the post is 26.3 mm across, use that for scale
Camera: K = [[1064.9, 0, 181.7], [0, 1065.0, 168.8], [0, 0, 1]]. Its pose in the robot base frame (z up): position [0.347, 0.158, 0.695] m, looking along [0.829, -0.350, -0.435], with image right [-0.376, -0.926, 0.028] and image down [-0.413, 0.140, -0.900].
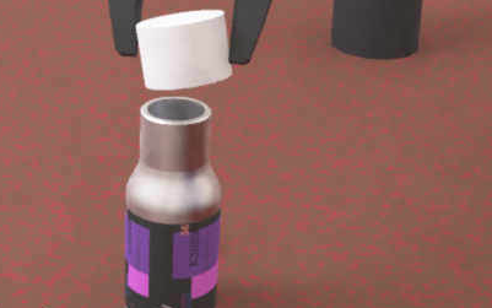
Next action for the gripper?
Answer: Tilt the grasped part's tail end 10 degrees to the right and 10 degrees toward the viewer, pivoting on its lower end. Shift the grasped part 4.4 mm to the left and 4.6 mm away from the viewer. Then slide it straight on.

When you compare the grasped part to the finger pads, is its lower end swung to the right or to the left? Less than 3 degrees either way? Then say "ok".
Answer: right

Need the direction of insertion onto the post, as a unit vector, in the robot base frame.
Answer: [0.00, 0.00, -1.00]

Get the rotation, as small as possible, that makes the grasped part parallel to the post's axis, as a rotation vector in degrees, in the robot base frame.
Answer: [6, -13, 0]

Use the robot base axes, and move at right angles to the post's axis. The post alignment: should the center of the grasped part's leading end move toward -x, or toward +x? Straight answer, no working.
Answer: +x

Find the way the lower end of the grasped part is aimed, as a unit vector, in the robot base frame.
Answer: [-0.23, -0.10, -0.97]

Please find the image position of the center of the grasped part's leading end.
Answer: (188, 79)

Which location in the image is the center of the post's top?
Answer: (175, 109)

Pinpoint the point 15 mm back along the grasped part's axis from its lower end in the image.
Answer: (182, 39)

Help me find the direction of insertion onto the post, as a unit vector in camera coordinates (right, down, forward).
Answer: [-0.03, 0.90, 0.44]

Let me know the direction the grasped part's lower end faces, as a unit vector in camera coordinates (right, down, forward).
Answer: [0.15, 0.95, 0.27]

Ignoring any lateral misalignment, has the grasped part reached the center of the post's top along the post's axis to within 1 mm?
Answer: no

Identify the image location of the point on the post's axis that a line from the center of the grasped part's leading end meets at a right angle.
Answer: (176, 75)

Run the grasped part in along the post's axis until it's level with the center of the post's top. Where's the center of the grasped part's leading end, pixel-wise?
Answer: (187, 114)
